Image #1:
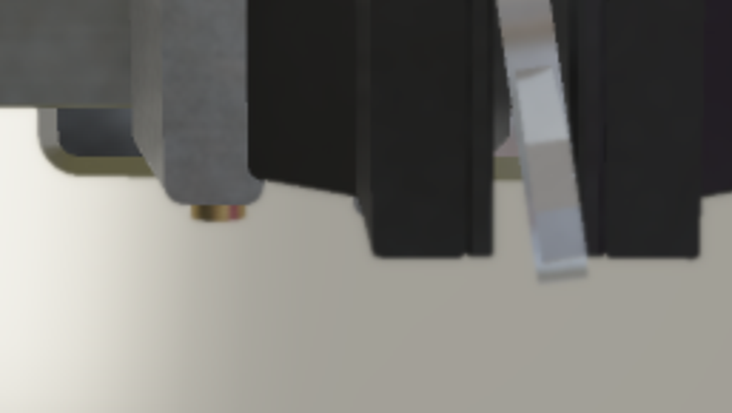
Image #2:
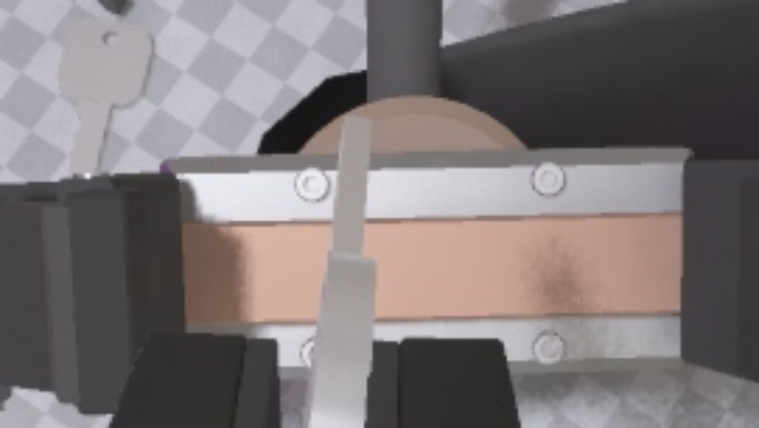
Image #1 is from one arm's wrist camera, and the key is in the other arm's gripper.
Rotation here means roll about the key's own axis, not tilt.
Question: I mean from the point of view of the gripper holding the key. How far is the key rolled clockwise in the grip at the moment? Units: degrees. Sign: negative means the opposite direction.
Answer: 8
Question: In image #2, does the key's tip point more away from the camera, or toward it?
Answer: away
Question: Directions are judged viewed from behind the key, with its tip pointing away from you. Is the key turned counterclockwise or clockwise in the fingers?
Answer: clockwise
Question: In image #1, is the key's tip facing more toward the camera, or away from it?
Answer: toward
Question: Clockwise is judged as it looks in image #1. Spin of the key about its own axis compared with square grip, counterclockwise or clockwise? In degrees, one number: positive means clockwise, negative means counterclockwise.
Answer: -8
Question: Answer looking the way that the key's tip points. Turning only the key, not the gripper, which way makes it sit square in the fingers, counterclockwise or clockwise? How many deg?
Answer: counterclockwise, 8°
